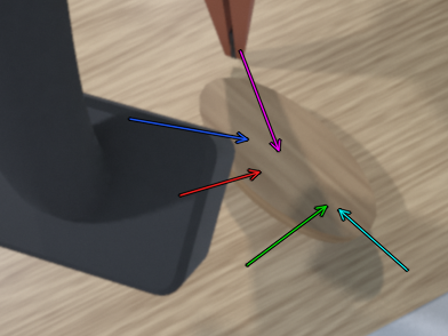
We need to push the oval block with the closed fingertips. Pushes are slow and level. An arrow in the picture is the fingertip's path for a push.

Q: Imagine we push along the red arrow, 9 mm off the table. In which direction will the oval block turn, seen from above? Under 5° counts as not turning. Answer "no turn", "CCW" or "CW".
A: no turn

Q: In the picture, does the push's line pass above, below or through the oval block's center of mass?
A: Through it

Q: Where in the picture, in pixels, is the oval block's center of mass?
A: (284, 162)

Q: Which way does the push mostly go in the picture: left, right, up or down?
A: right

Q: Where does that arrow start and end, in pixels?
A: From (180, 195) to (259, 172)
